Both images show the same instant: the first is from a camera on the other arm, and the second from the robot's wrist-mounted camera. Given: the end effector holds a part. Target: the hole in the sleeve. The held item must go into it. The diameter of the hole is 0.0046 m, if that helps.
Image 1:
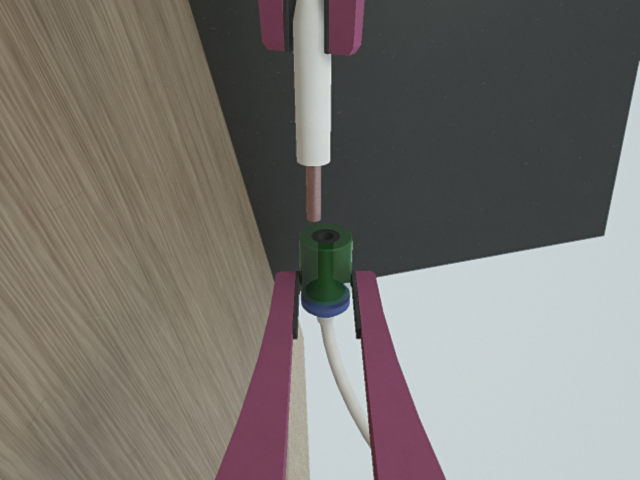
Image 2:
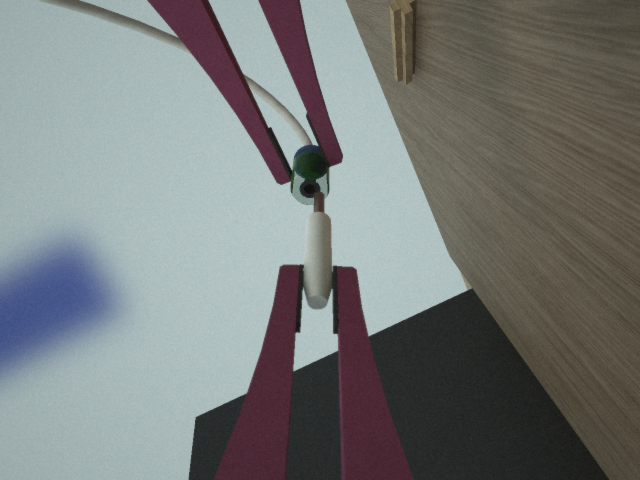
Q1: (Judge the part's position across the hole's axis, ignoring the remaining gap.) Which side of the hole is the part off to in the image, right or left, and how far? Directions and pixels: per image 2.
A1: Right, 4 mm

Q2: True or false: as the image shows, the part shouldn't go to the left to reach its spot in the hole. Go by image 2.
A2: False

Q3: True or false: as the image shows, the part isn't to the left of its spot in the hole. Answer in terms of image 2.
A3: True
